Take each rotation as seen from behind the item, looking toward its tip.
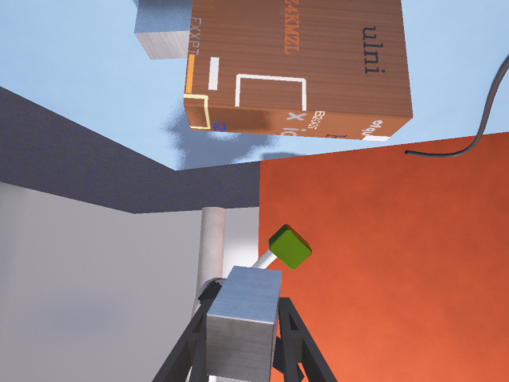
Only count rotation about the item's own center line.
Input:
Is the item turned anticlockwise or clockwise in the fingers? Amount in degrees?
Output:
clockwise, 5 degrees
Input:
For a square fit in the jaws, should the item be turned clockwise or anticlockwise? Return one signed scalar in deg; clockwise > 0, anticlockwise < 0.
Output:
-5
